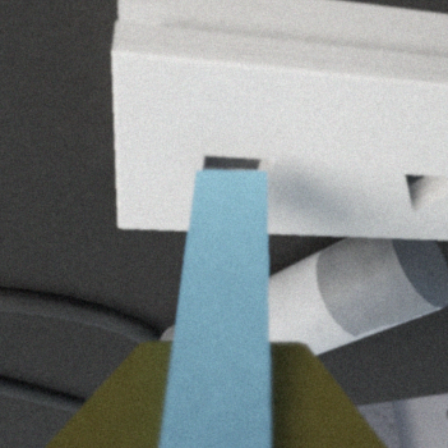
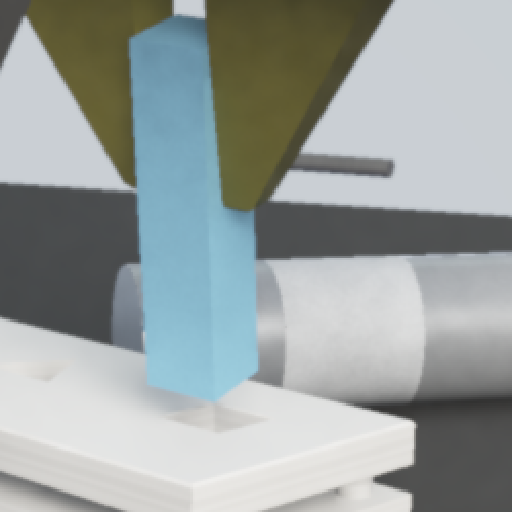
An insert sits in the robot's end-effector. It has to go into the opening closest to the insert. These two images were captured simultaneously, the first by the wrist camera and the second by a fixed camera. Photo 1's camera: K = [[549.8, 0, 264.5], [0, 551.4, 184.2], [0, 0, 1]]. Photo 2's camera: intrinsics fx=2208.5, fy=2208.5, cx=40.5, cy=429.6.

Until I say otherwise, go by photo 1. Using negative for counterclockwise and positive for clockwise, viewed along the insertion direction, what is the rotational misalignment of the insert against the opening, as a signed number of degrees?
-10°
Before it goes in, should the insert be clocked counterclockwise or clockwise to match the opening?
clockwise
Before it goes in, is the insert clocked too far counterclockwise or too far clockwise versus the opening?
counterclockwise
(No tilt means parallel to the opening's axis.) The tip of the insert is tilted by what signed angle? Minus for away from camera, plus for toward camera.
-12°
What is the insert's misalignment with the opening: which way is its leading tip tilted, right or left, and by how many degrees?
Right, 4 degrees
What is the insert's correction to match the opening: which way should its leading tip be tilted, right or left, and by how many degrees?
Left, 4 degrees
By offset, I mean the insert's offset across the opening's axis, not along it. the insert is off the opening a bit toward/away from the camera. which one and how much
toward, 4.4 mm
